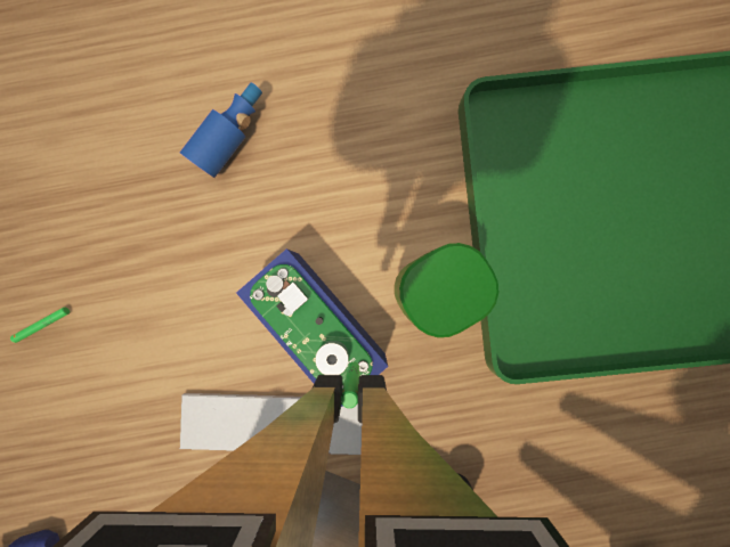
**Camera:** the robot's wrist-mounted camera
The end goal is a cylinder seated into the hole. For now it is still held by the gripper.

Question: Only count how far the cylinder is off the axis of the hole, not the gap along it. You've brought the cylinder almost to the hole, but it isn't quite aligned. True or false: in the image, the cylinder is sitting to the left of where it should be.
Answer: False
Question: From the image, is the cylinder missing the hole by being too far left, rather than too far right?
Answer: No
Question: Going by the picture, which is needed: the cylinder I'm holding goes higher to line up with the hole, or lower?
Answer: lower
